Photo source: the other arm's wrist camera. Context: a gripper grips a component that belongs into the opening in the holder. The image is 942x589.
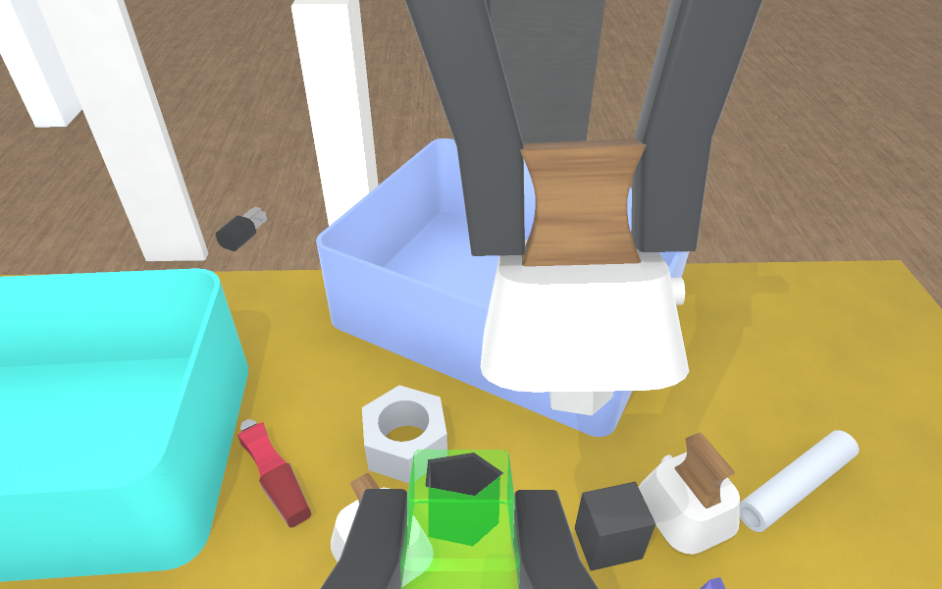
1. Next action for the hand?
Swing the component's tail end 3° right and 6° to the far side, pivoting on its tip. Roll it 4° counterclockwise, as seen from its tail end. Shift the component 23.2 mm left and 4.9 mm to the near side. Then guide it straight in.
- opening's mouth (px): [461, 472]
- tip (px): [578, 399]
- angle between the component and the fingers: 9°
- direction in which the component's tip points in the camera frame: [0.05, 0.93, 0.36]
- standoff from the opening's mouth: 15.4 mm
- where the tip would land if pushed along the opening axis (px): [573, 466]
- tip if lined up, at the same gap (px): [461, 403]
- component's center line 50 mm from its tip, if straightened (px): [593, 147]
